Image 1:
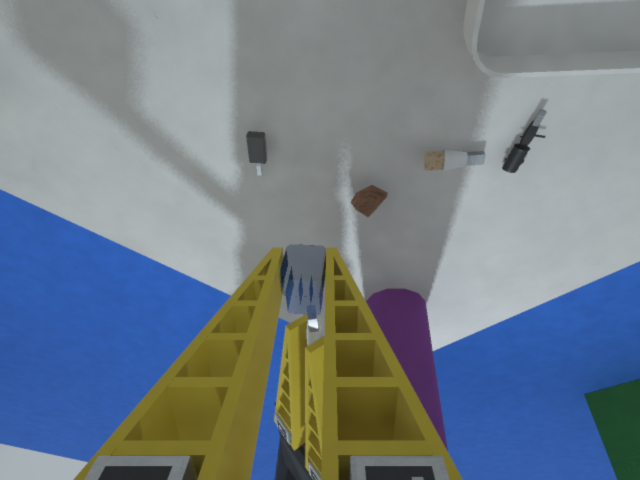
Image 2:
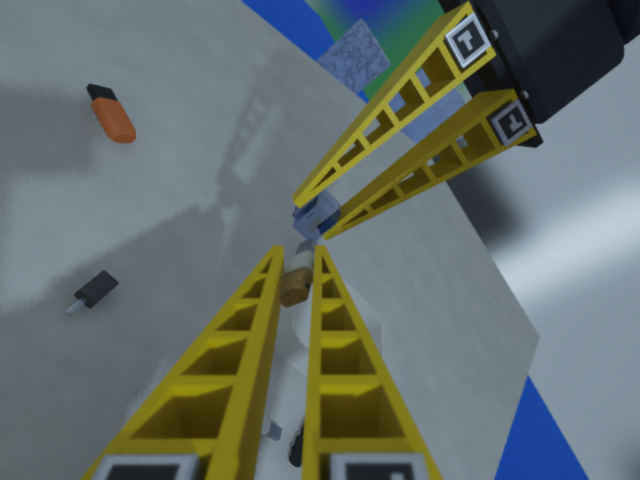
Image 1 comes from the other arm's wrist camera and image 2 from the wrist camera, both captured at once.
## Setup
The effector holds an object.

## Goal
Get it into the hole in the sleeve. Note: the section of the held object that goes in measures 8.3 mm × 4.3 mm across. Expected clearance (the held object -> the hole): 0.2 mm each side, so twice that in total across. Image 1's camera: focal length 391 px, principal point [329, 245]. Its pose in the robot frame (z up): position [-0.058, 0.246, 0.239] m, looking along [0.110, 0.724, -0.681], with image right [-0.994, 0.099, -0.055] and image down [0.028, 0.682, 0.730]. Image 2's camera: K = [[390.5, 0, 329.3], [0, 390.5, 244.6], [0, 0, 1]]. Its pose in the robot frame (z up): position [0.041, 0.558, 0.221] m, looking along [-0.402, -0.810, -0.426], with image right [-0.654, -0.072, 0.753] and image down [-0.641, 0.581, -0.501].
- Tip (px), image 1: [311, 312]
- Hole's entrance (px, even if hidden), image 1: [306, 299]
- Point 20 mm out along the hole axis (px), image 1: [309, 326]
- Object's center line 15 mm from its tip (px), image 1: [313, 328]
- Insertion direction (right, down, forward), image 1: [-0.02, -0.76, -0.64]
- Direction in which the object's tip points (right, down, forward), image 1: [-0.04, -0.68, -0.74]
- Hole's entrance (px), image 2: [314, 225]
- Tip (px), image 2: [308, 243]
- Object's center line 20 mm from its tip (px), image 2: [301, 268]
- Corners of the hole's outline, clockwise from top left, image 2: [305, 227], [317, 216], [324, 223], [311, 233]
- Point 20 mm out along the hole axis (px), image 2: [312, 243]
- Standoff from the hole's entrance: 14 mm
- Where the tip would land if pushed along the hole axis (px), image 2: [310, 230]
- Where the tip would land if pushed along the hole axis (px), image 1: [310, 293]

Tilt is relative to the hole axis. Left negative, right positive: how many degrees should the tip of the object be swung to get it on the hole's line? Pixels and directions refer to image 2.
-4.4°

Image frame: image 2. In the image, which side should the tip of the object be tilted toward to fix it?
Left

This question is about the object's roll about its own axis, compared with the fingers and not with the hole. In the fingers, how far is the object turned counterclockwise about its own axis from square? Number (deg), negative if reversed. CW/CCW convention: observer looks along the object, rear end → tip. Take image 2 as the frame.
30.8

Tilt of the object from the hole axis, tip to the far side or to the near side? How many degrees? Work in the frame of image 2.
5.9° to the near side

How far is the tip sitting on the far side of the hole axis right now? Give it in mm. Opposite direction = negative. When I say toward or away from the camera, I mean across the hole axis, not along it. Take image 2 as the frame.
4

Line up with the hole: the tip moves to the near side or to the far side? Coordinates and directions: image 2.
Near side

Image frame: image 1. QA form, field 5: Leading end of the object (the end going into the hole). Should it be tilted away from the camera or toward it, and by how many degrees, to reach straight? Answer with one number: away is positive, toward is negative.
7.1°

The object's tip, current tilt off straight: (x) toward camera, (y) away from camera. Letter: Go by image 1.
x
